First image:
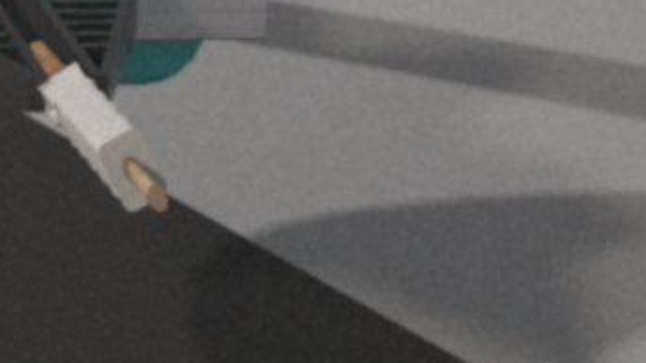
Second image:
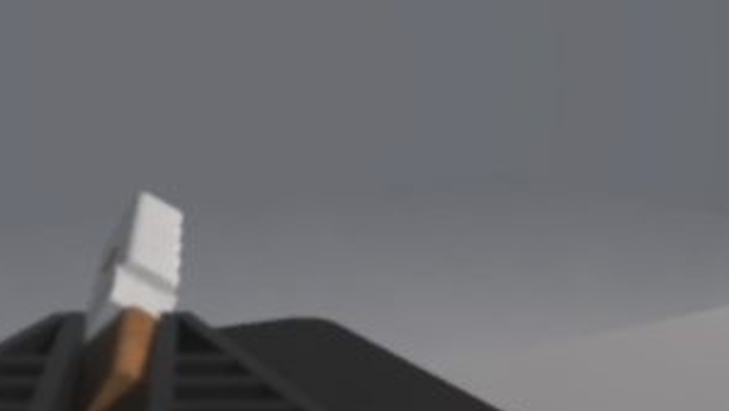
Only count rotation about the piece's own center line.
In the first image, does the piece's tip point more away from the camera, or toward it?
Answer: toward

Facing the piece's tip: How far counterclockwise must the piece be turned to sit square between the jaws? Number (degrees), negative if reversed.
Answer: -30

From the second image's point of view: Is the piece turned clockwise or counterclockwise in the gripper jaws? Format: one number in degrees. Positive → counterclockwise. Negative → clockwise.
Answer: -30

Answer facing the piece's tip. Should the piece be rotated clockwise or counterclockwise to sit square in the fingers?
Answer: clockwise

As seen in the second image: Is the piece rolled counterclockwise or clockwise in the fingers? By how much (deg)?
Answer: clockwise, 30°
